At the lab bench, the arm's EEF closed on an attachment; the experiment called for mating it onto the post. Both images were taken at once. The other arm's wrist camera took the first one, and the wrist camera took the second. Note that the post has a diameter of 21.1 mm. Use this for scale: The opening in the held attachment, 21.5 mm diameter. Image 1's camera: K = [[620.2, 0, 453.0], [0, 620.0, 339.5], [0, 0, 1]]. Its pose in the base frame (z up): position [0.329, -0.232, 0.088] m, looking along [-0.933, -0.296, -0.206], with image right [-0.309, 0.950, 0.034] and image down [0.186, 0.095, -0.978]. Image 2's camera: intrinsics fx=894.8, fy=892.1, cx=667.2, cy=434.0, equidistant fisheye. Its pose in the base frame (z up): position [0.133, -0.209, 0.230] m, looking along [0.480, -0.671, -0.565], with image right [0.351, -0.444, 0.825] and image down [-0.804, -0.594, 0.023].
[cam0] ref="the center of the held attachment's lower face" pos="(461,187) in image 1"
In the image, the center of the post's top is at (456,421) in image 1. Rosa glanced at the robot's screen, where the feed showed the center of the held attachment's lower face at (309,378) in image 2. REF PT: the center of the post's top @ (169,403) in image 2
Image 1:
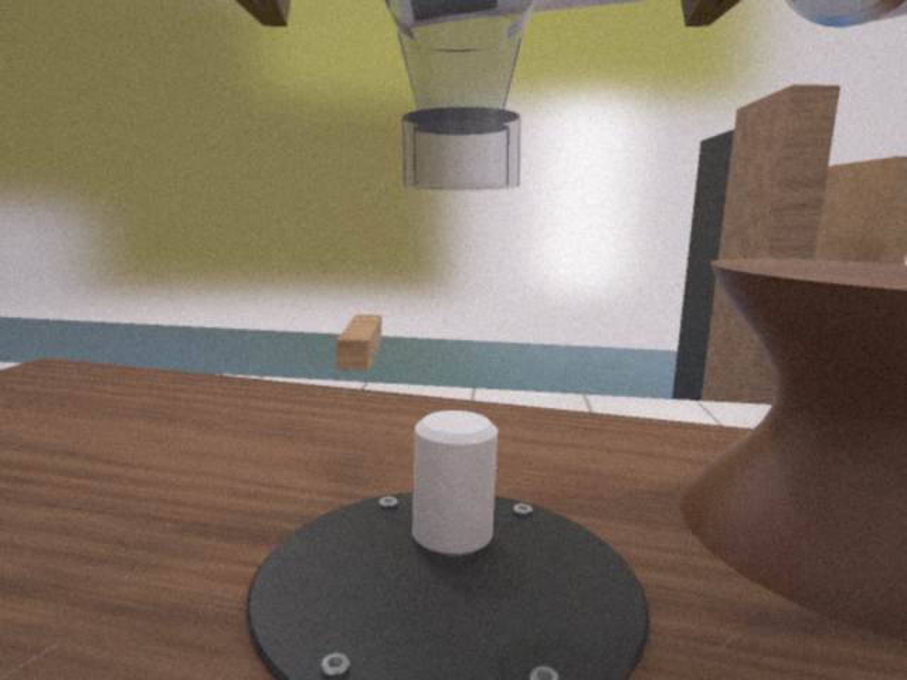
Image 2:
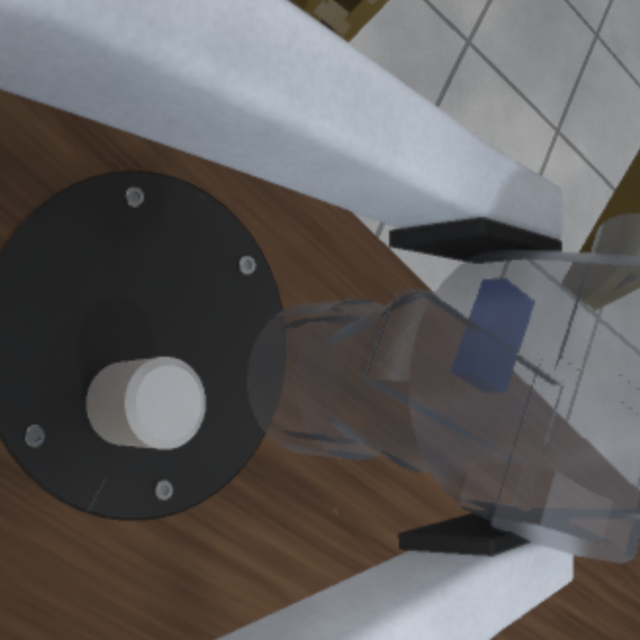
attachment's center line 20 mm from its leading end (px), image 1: (461,95)
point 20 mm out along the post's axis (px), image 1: (459,344)
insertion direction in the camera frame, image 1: [-0.03, 0.98, 0.21]
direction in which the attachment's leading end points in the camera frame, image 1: [0.01, 0.98, 0.18]
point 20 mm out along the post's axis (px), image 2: (206,402)
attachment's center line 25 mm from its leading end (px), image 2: (398,380)
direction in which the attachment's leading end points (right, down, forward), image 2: [-0.84, -0.06, 0.54]
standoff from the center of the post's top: 57.7 mm
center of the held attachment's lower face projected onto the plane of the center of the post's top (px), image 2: (178,385)
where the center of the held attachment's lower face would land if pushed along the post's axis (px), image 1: (452,427)
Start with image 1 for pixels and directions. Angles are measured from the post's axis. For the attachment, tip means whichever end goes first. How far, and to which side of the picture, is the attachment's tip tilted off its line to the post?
2.4° to the right
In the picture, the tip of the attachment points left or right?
right
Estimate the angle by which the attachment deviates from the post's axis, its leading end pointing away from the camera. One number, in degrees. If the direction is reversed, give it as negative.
-1.3
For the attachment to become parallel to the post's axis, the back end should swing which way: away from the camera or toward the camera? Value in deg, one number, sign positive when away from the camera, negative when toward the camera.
-1.3
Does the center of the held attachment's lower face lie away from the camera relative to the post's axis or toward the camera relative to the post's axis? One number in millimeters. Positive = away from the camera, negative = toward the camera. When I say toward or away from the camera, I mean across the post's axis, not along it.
-4.6
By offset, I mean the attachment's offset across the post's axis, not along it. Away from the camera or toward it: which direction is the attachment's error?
Toward the camera.
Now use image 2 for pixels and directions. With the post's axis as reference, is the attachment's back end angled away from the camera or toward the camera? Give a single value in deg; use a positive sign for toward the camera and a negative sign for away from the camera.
-1.8
